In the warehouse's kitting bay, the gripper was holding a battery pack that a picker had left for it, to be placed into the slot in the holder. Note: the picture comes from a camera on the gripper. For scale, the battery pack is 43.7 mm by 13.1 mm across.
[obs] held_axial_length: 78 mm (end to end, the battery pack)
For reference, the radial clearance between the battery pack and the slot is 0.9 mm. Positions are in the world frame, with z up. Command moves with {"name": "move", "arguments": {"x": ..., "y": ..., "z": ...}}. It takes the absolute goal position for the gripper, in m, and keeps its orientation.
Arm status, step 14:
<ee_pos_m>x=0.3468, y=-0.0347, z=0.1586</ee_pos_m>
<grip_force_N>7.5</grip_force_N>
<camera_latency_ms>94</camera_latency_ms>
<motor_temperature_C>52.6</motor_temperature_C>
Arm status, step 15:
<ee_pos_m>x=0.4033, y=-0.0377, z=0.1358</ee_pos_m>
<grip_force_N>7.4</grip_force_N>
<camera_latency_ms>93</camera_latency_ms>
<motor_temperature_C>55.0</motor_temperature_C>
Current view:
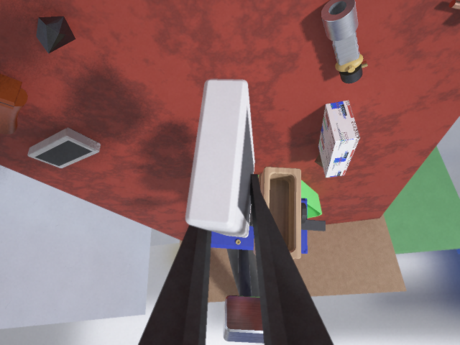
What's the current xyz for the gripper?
x=0.4033, y=-0.0377, z=0.1358
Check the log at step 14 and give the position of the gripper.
x=0.3468, y=-0.0347, z=0.1586
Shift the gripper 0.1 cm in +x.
{"name": "move", "arguments": {"x": 0.4043, "y": -0.0377, "z": 0.1358}}
